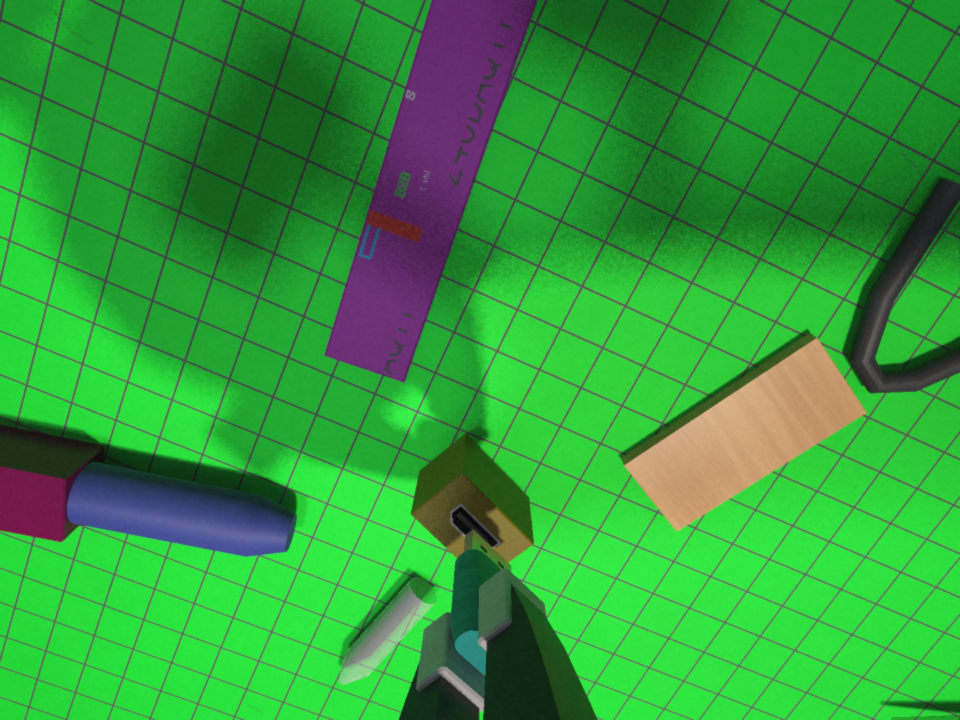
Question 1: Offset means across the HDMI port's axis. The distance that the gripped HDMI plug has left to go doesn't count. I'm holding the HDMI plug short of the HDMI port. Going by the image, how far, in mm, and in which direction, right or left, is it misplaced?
3.4 mm, right
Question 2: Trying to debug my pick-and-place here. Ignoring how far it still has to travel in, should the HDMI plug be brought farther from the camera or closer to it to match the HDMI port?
Closer
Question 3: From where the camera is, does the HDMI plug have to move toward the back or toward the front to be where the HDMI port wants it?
front
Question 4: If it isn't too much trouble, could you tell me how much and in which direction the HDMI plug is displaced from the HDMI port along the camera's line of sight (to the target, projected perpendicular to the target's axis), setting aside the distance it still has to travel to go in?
1.5 mm away from the camera
